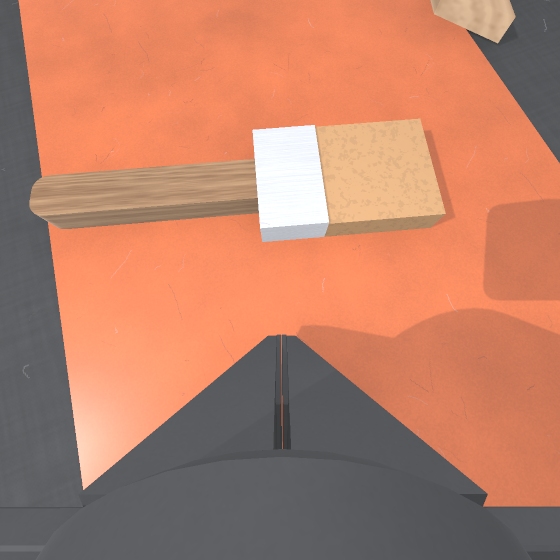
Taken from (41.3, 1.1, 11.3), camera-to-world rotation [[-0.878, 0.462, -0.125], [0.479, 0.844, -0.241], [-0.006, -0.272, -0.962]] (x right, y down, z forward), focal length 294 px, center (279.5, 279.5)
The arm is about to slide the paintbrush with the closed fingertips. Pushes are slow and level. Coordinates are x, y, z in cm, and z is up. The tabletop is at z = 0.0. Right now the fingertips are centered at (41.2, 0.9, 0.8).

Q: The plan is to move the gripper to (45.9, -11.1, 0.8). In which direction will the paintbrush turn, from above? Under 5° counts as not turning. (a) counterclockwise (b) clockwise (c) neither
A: b
